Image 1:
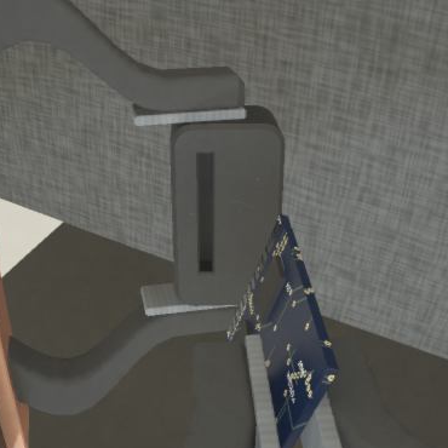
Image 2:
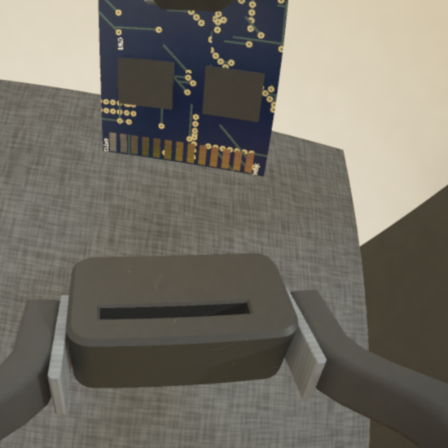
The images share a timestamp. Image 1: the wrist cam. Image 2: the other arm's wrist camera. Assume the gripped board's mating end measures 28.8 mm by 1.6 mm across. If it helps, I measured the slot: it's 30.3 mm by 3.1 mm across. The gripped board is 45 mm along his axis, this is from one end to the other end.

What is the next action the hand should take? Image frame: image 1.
Roll the gripped board 20° counterclockwise, as seen from its back end. Move the gripped board 8 mm left and 1 mm closer to the camera. Then slide it straight in.
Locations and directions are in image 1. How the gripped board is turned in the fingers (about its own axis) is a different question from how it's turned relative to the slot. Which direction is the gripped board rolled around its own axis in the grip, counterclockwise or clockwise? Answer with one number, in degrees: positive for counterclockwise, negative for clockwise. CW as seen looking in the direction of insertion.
-20
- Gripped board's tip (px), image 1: (255, 279)
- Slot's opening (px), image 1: (205, 216)
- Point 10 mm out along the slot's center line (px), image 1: (207, 235)
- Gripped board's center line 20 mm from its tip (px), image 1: (266, 341)
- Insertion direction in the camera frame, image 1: [-0.03, -0.46, 0.89]
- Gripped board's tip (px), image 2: (181, 161)
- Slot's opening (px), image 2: (176, 309)
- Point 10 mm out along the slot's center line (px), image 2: (180, 273)
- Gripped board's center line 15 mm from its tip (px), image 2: (186, 78)
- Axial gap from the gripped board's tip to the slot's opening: 28 mm
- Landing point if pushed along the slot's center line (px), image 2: (172, 280)
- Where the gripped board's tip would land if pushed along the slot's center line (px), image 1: (242, 215)
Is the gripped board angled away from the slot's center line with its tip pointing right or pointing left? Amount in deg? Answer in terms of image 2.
0°
